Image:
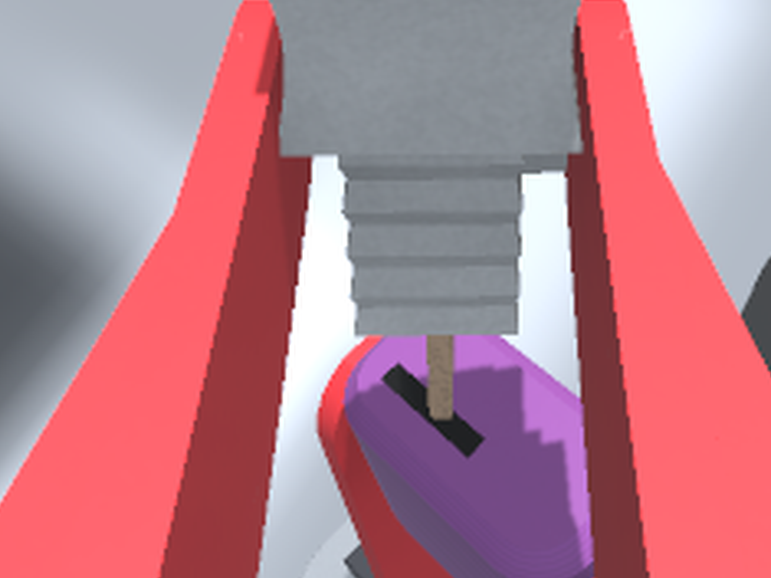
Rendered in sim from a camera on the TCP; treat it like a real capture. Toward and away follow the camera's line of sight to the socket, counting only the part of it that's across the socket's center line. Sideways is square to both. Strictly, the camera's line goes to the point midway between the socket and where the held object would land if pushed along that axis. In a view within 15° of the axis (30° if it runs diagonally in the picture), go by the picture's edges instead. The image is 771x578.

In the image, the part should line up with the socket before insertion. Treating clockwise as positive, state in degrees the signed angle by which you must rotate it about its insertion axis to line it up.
-43°
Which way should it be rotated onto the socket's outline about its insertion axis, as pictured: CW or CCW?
CCW
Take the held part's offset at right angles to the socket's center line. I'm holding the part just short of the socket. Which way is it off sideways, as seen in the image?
Right.
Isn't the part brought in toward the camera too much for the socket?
Yes
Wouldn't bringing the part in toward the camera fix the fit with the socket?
No
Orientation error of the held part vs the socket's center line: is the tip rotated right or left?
left
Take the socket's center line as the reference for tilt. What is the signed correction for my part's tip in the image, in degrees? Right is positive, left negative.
12°
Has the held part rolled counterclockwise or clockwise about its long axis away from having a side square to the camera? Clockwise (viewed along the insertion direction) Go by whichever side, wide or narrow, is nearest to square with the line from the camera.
clockwise
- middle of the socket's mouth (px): (431, 408)
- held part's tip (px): (443, 369)
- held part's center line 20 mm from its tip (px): (440, 247)
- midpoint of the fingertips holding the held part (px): (438, 44)
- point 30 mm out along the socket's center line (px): (363, 245)
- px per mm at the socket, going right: 8.7
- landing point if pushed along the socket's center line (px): (471, 439)
